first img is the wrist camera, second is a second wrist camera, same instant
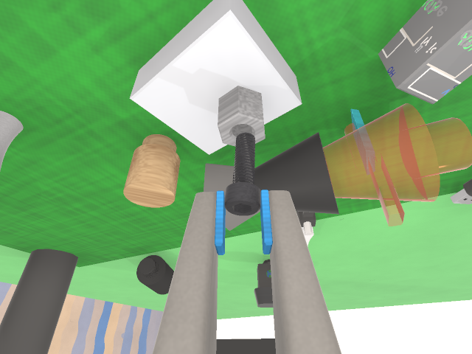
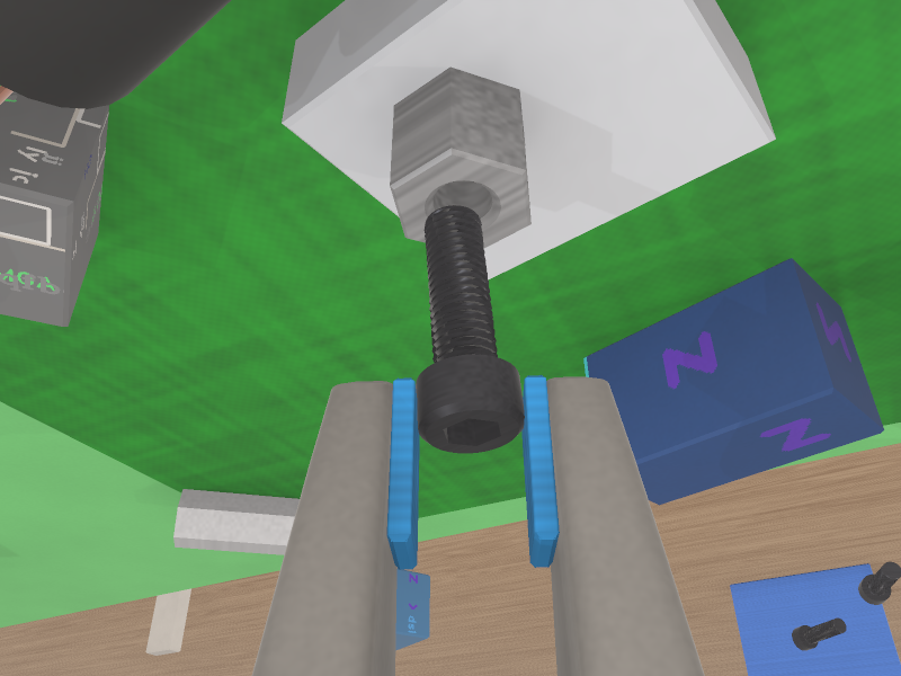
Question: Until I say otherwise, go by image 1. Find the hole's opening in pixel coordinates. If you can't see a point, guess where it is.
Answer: [242, 133]
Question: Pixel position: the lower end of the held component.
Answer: [245, 138]
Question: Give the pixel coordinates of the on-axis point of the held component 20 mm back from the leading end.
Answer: [242, 195]
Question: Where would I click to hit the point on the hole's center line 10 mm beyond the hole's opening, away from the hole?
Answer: [242, 158]
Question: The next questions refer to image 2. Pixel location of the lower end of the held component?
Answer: [452, 223]
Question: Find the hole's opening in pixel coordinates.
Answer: [462, 208]
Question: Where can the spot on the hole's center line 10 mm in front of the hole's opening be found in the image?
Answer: [464, 284]
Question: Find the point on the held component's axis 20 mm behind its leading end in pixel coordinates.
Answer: [468, 393]
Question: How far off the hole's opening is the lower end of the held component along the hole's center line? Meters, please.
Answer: 0.0022 m
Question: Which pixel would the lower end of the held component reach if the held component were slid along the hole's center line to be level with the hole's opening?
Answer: [452, 207]
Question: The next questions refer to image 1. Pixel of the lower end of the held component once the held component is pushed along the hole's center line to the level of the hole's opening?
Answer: [245, 133]
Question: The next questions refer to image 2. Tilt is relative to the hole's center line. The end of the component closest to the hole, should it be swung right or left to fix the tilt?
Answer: It should be swung right.
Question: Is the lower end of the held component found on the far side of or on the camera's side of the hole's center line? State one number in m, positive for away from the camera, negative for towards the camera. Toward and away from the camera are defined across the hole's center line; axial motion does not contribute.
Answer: -0.0001
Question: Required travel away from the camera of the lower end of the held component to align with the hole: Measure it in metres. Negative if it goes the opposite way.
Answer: 0.0001
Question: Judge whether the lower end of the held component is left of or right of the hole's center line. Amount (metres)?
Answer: Left, 0.0011 m
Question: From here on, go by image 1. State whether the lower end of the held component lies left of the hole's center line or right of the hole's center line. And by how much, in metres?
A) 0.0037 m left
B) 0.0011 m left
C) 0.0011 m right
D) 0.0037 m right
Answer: C
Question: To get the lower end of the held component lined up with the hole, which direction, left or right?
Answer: Left
